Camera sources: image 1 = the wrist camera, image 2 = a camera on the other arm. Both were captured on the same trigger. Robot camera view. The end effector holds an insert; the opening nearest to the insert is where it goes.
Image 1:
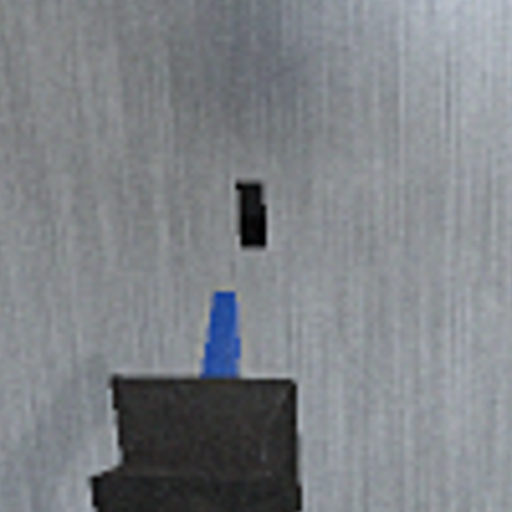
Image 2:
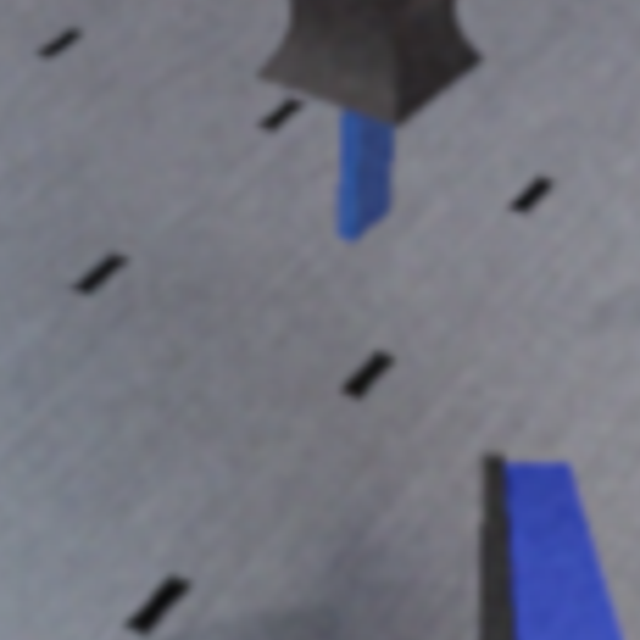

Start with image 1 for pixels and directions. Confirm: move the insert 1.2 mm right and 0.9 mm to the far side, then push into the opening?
No. Swing the insert's tail end 5.9 degrees to the near side, pivoting on its tip. Then make that move, and guide it straight in.
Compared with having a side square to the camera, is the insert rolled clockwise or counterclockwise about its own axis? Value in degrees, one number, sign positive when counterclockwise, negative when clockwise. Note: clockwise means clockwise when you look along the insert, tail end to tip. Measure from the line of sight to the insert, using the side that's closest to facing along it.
10.0
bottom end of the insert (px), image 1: (227, 319)
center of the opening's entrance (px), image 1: (251, 215)
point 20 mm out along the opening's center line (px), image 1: (239, 323)
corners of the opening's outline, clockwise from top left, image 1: (236, 182), (263, 182), (267, 247), (240, 247)
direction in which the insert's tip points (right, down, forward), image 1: [0.03, -0.70, 0.72]
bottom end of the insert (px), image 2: (363, 225)
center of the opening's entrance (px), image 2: (368, 374)
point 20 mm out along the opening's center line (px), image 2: (360, 223)
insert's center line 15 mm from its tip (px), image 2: (370, 93)
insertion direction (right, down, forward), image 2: [0.03, 0.81, 0.59]
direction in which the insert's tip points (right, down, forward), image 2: [-0.05, 0.84, 0.53]
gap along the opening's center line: 20.8 mm
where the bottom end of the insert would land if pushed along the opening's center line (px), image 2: (371, 383)
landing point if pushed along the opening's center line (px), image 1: (241, 206)
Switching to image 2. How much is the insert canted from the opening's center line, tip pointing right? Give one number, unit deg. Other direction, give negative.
-4.8
